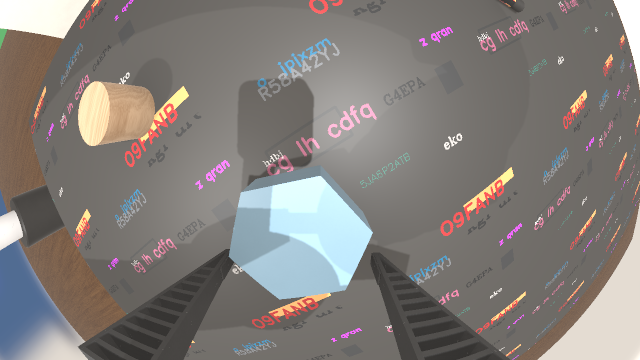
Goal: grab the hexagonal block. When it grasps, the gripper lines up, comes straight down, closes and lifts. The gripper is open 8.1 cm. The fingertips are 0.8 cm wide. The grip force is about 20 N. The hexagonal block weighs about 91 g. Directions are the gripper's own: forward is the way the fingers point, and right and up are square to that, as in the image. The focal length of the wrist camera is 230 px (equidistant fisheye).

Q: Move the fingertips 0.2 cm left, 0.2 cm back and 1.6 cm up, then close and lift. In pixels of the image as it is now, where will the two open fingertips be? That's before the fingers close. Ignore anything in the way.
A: (226, 232) and (371, 235)

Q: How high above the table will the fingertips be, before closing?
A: 1.5 cm

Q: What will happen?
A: It's held firmly, and lifts cleanly.

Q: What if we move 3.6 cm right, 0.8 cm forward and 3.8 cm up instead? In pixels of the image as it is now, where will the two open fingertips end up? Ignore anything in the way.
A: (291, 192) and (430, 192)

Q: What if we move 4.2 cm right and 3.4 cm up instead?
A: (302, 203) and (445, 202)

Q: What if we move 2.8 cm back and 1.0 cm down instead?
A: (221, 297) and (378, 303)
